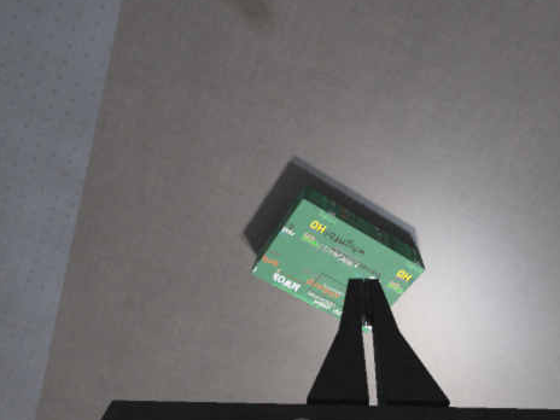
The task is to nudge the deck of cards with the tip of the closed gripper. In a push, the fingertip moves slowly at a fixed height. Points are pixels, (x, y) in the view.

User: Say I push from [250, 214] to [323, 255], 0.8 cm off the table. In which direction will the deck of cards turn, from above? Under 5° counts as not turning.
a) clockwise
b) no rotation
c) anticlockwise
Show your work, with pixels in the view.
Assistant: In the view, it goes mostly right.
The center of mass is at [337, 262].
The push's line passes through the center of mass.
Pushing right, through the center of mass, slides it with almost no turn.
Answer: b
